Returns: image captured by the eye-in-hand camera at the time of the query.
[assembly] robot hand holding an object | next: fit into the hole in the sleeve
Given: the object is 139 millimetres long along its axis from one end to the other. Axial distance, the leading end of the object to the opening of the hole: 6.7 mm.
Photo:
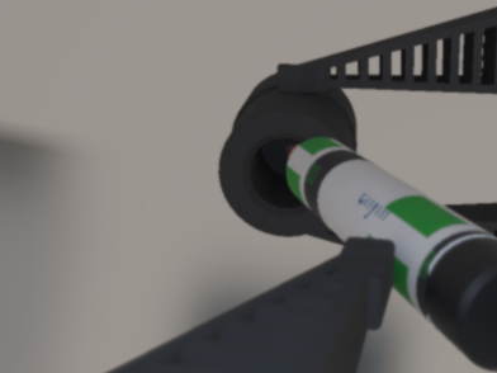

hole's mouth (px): (285, 175)
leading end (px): (289, 148)
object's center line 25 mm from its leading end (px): (311, 165)
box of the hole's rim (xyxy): [248, 140, 322, 209]
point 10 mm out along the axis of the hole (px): (283, 184)
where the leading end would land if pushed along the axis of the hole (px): (291, 142)
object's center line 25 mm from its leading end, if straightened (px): (282, 171)

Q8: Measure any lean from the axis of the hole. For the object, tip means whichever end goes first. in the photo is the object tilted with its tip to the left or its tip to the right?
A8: left

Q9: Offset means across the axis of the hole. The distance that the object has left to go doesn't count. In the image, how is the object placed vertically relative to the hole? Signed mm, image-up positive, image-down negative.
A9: +9.6 mm

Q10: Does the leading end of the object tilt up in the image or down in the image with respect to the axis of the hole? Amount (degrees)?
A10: 2 degrees down

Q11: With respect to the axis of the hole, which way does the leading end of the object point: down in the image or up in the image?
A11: down
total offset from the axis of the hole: 9.9 mm
